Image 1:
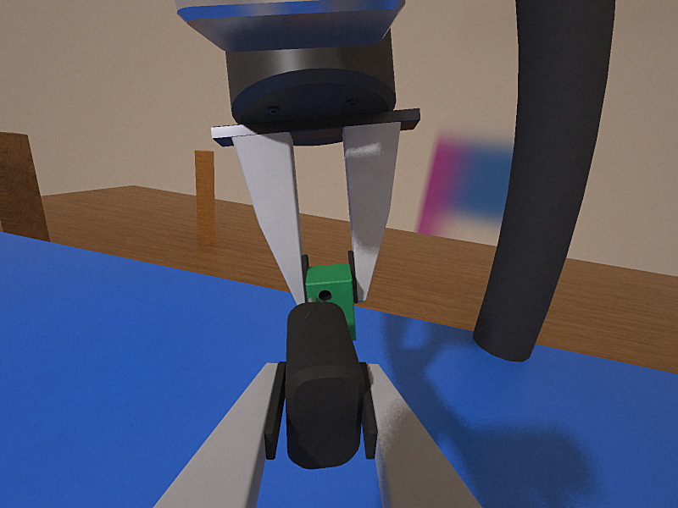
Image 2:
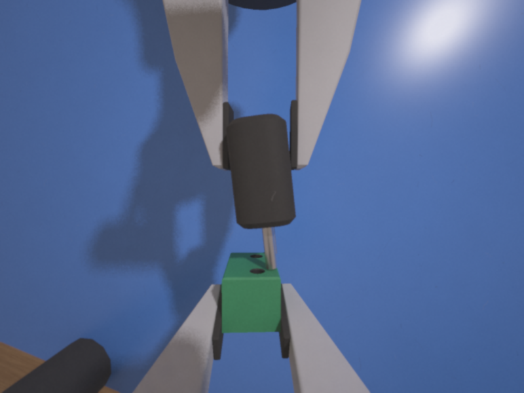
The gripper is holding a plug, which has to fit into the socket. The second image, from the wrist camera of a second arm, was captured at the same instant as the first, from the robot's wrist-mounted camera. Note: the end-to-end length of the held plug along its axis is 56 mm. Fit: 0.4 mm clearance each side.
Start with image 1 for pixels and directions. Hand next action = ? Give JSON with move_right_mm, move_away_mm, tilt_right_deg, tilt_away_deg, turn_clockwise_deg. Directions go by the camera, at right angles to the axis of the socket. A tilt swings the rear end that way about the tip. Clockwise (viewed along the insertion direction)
{"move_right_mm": 6.4, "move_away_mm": -2.2, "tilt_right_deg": -6, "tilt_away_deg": 1, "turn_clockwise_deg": -7}
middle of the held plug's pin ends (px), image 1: x=313, y=318
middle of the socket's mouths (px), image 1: x=327, y=314
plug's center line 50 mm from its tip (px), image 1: x=323, y=407
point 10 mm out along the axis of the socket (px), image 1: x=327, y=326
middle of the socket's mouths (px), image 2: x=256, y=262
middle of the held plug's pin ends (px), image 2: x=272, y=260
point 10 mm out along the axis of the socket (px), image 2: x=256, y=239
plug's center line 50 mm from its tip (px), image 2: x=259, y=143
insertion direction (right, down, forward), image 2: [0.00, 1.00, 0.04]
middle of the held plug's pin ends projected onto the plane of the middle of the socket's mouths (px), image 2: x=272, y=261
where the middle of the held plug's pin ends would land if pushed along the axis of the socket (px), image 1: x=313, y=317
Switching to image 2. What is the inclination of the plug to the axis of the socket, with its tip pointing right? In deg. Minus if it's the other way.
6
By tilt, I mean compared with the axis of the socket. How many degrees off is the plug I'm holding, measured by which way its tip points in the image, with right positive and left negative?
6°
